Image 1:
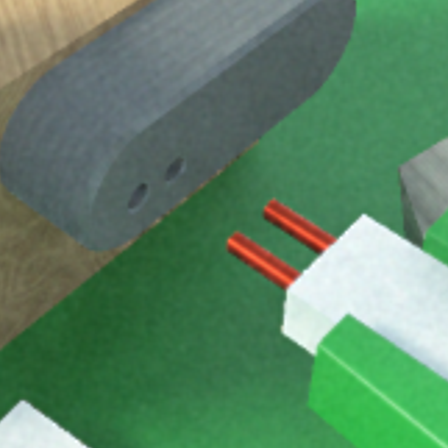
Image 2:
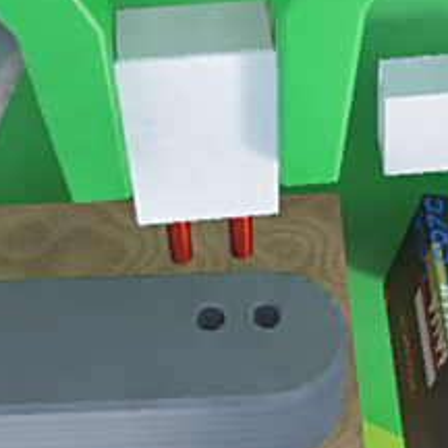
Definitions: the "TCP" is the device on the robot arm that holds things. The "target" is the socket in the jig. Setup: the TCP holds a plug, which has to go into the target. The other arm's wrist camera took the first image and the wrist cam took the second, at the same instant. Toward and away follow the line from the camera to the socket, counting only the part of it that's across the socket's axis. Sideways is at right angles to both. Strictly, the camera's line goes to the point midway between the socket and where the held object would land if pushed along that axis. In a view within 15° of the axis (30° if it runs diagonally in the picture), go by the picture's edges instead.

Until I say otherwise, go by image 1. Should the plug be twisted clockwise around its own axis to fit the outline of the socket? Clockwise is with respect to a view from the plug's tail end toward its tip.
Yes
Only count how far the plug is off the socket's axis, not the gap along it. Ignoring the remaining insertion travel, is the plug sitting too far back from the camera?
Yes.
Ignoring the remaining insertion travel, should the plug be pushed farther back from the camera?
No.
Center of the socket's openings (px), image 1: (158, 183)
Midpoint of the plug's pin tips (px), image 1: (251, 225)
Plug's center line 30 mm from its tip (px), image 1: (439, 349)
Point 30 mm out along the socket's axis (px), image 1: (331, 299)
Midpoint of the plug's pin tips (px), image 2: (211, 253)
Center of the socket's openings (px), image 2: (238, 315)
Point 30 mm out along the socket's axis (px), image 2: (229, 172)
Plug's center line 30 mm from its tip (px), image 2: (197, 86)
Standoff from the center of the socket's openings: 14 mm
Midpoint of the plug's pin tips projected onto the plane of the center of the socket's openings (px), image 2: (216, 316)
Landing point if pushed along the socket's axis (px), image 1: (172, 172)
